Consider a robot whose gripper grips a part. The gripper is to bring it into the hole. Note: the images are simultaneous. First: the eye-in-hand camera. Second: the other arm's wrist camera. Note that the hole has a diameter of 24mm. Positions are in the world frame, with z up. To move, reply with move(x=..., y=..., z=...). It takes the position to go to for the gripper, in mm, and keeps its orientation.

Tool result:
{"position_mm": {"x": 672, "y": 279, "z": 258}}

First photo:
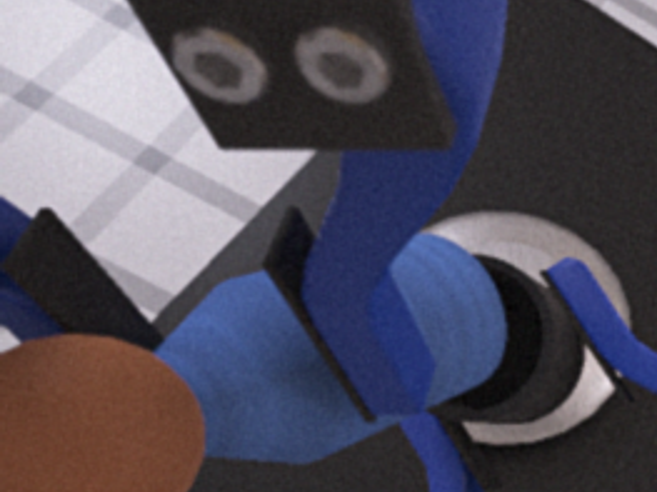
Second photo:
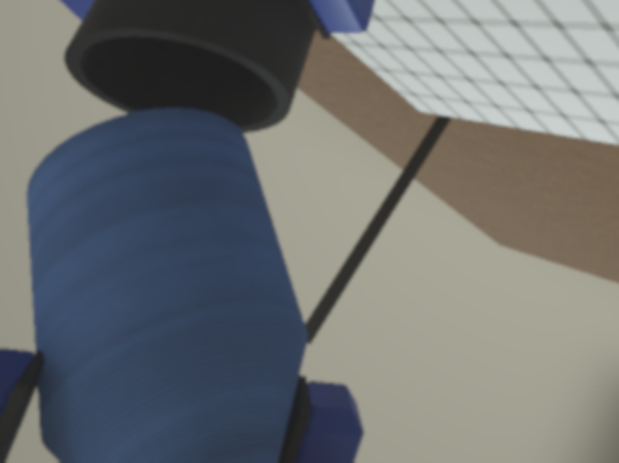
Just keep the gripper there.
move(x=672, y=279, z=258)
